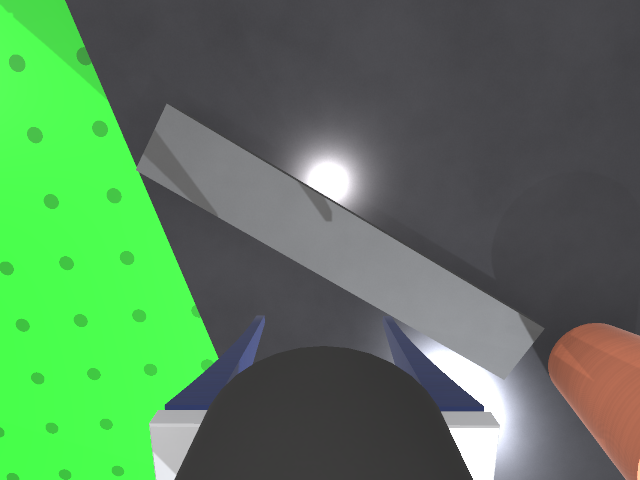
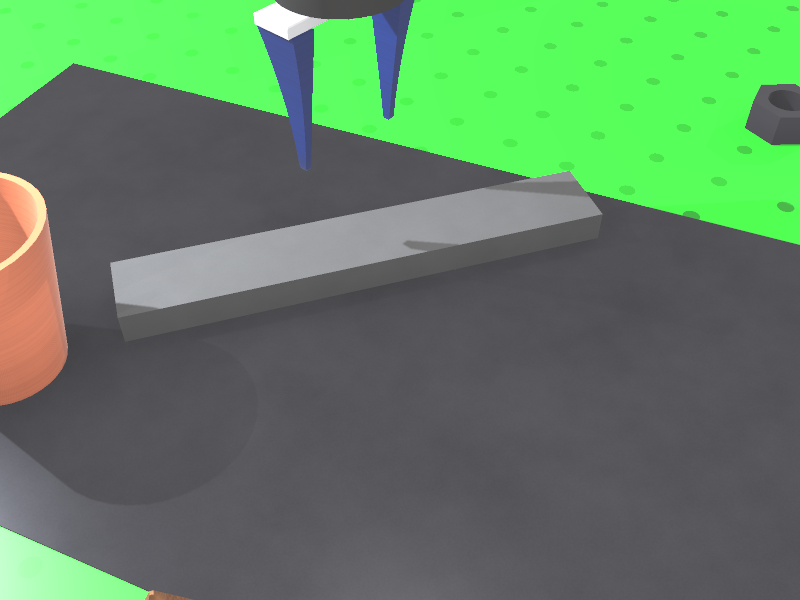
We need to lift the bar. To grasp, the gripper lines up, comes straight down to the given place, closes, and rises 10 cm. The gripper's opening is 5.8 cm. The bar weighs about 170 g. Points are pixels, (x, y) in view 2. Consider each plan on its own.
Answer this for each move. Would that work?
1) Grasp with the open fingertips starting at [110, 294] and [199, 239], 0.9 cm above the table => No
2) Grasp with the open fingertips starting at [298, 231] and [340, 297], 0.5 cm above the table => Yes
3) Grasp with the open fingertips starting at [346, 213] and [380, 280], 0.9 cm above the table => Yes
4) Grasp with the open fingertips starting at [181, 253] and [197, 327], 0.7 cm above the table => Yes
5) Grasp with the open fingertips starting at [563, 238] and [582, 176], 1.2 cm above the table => No
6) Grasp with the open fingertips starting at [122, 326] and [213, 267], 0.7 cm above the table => No
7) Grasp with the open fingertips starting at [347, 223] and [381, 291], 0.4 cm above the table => Yes
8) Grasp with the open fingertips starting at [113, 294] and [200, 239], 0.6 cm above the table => No
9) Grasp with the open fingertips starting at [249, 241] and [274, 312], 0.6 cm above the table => Yes
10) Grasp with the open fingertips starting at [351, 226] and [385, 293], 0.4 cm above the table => Yes
